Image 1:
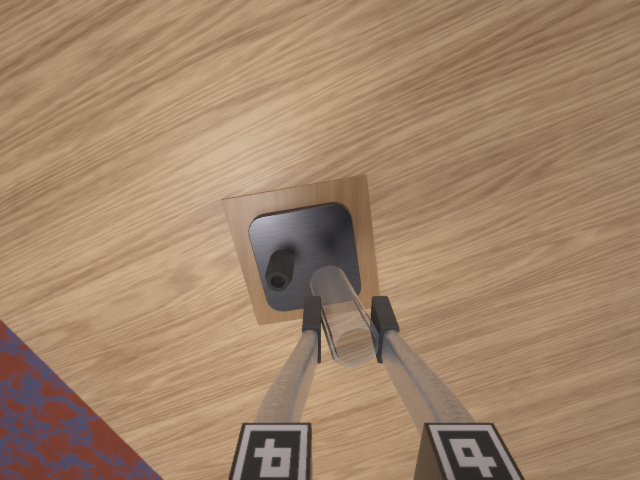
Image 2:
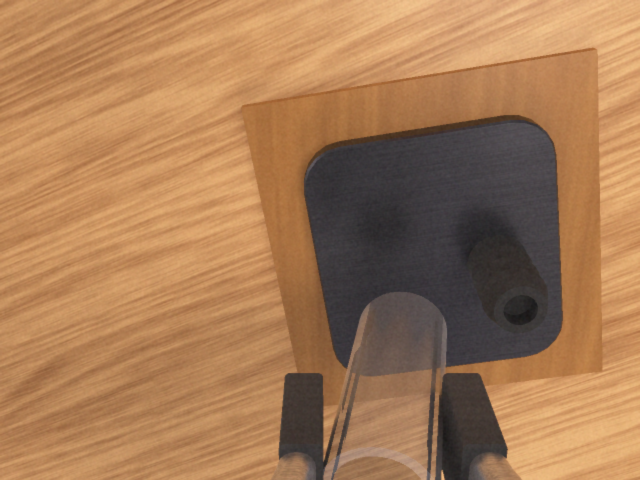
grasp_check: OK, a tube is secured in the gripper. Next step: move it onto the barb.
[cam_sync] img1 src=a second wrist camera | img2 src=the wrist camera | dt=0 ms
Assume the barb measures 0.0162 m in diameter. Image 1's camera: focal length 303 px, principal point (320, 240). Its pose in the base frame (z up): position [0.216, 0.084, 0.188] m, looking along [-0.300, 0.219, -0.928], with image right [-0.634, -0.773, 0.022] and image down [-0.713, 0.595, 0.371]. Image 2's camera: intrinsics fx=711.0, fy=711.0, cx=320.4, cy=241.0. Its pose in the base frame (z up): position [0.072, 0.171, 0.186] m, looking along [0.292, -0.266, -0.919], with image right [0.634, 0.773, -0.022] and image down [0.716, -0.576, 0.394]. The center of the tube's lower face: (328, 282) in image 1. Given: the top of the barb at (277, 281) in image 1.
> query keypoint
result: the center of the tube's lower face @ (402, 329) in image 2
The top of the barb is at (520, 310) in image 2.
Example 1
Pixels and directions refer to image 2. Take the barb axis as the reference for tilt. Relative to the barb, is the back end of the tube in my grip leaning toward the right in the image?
No
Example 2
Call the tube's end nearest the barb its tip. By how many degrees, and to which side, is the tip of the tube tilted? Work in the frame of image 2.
9° to the right
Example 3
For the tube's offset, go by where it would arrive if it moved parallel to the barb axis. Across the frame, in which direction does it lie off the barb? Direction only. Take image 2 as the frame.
left
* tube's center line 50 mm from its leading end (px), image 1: (354, 341)
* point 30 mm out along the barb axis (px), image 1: (270, 313)
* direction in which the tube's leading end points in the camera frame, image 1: [-0.18, -0.34, 0.92]
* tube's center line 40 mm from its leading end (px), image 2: (385, 445)
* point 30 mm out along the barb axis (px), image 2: (556, 383)
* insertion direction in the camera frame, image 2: [0.02, -0.39, 0.92]
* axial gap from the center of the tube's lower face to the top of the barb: 5.5 mm
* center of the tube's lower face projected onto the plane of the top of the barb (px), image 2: (400, 318)
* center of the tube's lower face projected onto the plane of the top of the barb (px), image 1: (327, 277)
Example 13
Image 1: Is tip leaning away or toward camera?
away
